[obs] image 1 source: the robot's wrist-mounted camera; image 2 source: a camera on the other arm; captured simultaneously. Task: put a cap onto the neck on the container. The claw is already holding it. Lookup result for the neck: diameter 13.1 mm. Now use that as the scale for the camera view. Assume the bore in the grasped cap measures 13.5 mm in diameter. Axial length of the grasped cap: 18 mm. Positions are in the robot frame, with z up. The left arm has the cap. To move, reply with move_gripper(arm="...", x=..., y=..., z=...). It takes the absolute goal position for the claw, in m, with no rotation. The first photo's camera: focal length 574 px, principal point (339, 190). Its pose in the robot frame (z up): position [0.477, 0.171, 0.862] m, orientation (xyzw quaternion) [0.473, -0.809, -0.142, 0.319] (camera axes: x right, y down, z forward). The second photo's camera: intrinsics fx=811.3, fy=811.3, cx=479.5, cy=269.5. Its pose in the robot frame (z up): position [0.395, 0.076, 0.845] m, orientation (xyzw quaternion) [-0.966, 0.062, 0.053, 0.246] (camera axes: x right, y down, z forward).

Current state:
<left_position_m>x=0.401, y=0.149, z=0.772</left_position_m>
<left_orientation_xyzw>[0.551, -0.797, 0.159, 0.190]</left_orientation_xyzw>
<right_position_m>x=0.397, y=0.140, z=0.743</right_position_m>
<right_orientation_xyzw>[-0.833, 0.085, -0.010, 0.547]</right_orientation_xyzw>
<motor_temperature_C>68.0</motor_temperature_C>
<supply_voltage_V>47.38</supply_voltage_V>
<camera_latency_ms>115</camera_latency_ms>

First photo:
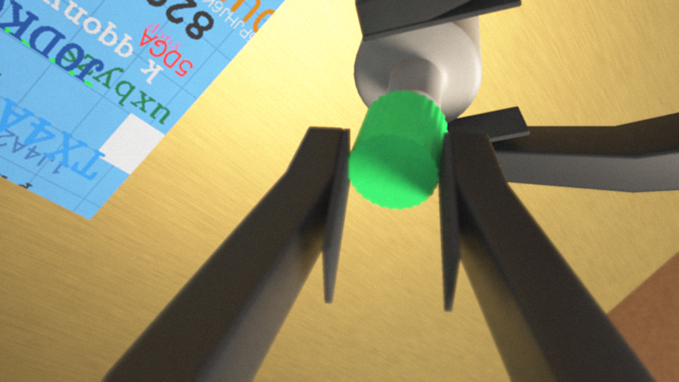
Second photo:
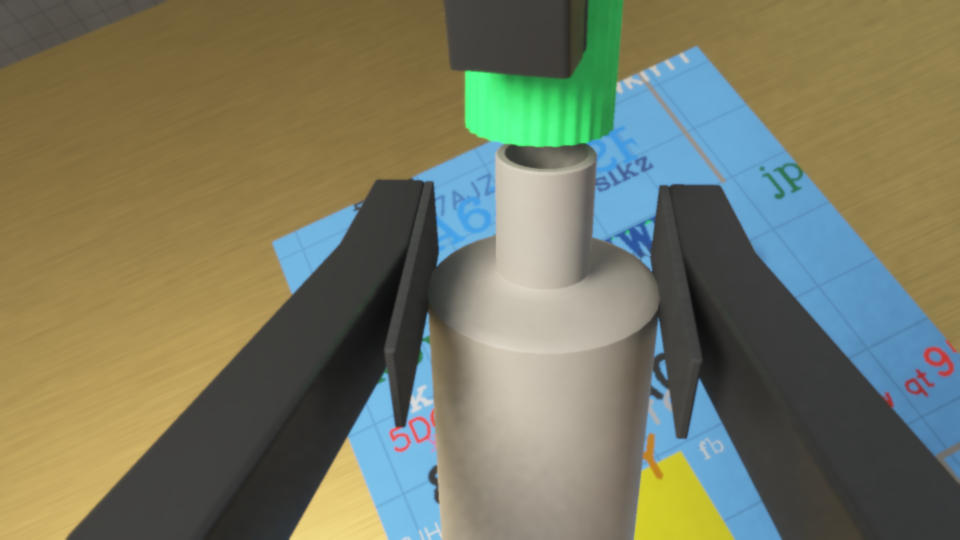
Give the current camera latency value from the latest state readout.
115 ms
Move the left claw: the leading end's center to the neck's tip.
move_gripper(arm="left", x=0.401, y=0.146, z=0.770)
